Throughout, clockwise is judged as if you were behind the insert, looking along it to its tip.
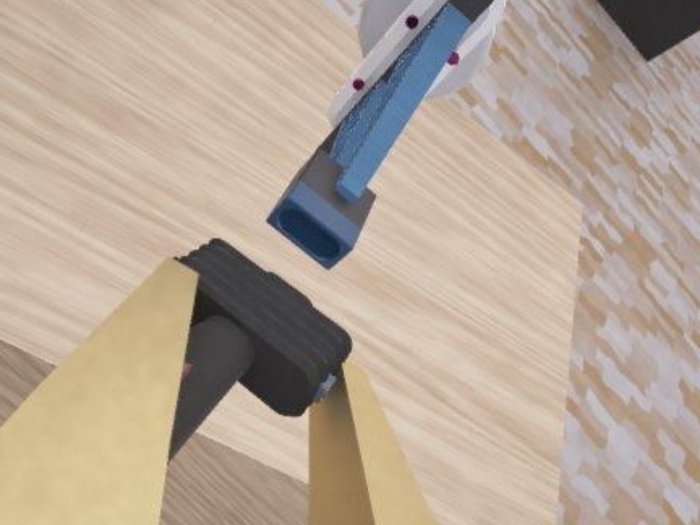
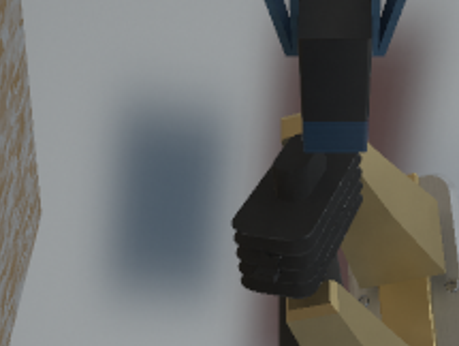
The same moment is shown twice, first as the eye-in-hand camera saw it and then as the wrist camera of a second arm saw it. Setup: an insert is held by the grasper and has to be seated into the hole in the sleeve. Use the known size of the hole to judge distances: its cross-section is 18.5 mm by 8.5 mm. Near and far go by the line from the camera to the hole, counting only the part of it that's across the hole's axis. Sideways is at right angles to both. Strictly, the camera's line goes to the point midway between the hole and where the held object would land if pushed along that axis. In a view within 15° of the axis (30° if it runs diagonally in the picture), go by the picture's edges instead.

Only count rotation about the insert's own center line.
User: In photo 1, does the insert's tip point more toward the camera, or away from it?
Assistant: Away
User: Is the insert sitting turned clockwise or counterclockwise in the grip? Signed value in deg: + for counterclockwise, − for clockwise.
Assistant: 19
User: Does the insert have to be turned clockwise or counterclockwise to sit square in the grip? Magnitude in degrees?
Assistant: 19 degrees clockwise
